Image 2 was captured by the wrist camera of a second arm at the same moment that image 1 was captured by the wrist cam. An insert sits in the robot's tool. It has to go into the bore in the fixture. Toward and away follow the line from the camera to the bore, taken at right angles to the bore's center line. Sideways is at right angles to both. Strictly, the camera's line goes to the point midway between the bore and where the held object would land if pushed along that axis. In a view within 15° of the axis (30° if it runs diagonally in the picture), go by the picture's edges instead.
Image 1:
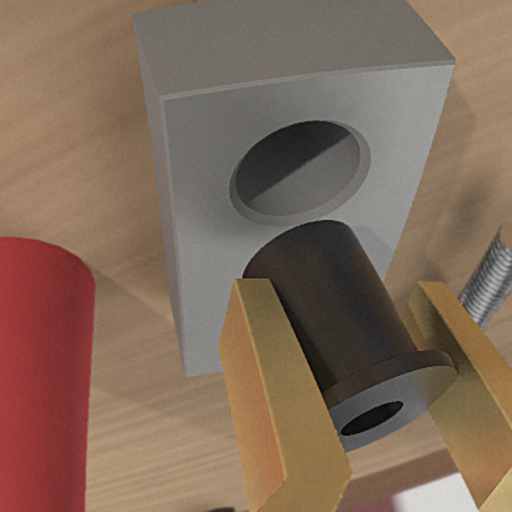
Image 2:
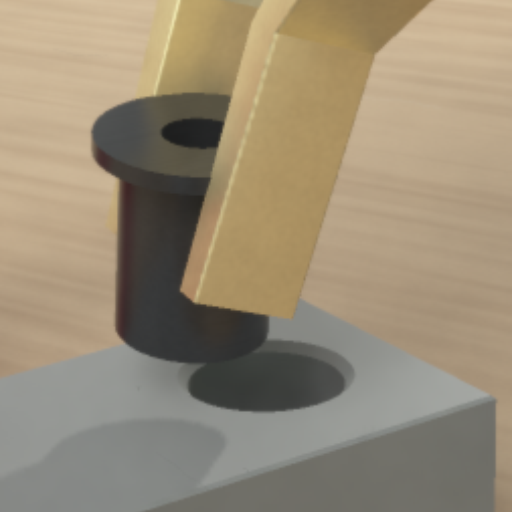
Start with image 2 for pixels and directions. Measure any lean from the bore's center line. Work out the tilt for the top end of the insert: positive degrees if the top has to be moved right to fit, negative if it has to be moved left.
-4°

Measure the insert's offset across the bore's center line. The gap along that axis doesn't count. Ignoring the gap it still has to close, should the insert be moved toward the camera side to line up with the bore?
No

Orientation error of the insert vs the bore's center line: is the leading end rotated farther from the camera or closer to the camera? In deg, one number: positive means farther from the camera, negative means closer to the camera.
5

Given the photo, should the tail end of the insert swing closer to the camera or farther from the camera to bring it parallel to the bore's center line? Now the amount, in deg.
farther, 5 degrees
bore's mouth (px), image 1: [301, 177]
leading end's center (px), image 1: [299, 263]
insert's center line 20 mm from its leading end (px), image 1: [362, 396]
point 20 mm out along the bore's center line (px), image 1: [353, 309]
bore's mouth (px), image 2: [265, 374]
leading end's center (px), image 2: [191, 326]
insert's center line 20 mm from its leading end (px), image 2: [198, 159]
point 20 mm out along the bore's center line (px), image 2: [260, 206]
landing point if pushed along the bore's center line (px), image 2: [194, 387]
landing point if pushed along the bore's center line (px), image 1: [284, 220]

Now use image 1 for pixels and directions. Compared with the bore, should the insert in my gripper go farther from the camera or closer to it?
It should go closer to the camera.

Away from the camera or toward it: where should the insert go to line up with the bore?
Toward it

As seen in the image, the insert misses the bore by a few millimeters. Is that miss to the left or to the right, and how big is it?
To the left, 4.4 mm

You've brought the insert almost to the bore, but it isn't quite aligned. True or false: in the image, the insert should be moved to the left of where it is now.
False

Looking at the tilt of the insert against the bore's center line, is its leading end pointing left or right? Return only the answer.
left

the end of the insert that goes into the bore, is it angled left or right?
left
